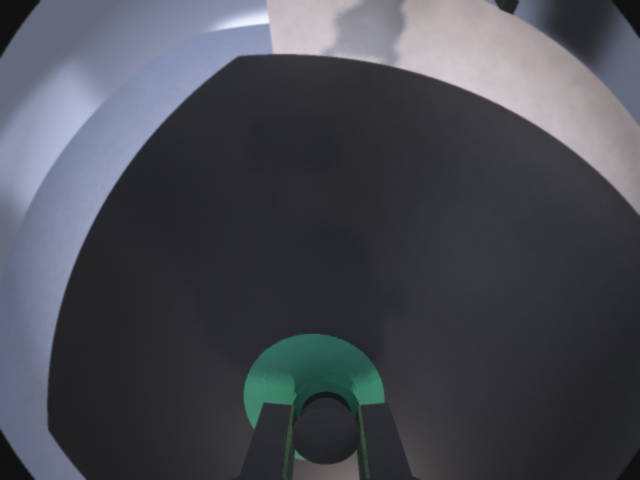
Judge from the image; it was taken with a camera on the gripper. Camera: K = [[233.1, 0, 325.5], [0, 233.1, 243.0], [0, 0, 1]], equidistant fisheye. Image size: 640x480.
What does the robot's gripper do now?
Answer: It's lined up and straight, so guide it straight in.

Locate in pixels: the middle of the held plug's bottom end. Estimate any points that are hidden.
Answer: (325, 416)

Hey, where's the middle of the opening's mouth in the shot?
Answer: (325, 414)

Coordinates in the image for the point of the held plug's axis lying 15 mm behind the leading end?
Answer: (325, 429)

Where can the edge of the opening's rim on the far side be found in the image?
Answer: (325, 435)

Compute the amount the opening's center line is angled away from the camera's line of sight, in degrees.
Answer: 18

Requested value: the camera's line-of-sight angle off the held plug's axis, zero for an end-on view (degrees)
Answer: 19

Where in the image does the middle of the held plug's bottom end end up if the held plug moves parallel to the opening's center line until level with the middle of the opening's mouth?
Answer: (325, 414)
